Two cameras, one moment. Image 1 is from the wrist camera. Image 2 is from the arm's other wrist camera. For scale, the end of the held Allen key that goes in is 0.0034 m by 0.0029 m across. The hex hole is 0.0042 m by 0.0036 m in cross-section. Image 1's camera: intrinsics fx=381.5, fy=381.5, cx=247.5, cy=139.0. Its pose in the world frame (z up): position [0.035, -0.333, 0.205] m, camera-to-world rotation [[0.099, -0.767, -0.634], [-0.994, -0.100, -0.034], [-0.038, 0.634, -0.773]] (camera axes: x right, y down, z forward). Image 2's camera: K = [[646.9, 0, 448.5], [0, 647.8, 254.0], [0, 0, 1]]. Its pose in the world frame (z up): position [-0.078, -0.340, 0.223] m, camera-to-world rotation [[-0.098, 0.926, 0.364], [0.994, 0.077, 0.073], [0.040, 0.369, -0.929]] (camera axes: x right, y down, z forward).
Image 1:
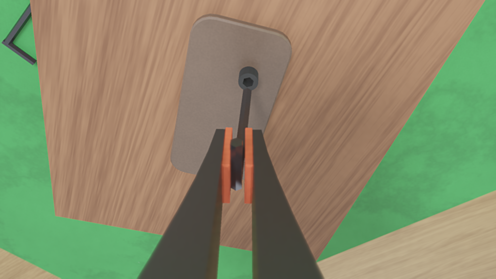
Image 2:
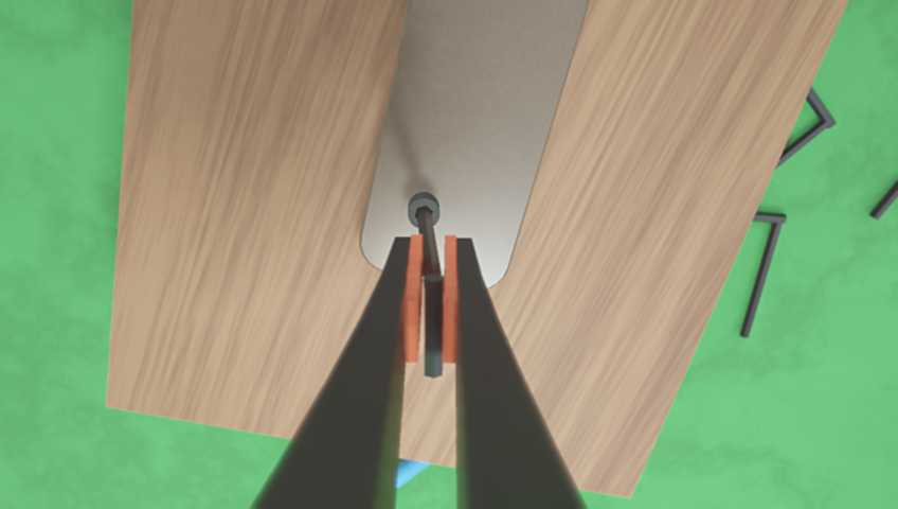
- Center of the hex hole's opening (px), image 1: [248, 82]
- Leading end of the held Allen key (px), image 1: [247, 91]
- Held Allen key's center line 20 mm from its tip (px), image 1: [242, 129]
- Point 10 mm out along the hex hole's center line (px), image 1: [247, 97]
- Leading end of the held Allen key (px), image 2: [424, 217]
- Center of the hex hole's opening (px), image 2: [423, 214]
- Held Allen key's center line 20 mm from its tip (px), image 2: [428, 246]
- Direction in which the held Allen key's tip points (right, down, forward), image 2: [-0.07, -0.32, 0.95]
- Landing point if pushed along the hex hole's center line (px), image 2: [424, 210]
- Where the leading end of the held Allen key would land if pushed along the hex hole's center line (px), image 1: [247, 84]
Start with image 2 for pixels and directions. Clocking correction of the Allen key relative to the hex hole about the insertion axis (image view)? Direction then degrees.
CW 13 deg
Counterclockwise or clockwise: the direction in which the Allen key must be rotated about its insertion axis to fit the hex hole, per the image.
clockwise
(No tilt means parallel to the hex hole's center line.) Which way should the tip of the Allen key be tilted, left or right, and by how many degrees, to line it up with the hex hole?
Right, 2 degrees
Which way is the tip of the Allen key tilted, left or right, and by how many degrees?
Left, 2 degrees
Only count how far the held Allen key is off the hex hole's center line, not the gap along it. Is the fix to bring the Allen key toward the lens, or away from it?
Away from the lens, 0.9 mm.
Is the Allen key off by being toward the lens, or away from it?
Toward the lens, 0.9 mm.
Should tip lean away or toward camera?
toward
